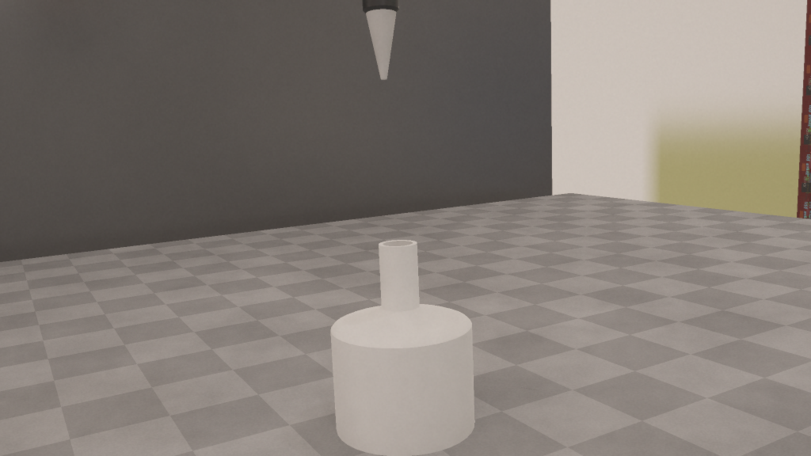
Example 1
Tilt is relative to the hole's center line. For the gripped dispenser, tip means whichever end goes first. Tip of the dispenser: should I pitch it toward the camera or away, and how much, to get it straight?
Away, 6.4°
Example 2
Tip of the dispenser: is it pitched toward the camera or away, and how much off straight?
Toward, 6.4°
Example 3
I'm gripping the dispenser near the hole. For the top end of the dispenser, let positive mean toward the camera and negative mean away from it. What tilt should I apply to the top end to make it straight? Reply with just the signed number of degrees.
6.4
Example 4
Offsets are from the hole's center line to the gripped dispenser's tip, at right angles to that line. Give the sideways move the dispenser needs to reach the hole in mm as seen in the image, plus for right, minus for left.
+2 mm
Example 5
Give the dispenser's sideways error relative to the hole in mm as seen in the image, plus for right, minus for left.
-2 mm
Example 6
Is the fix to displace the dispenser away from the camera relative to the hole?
Yes
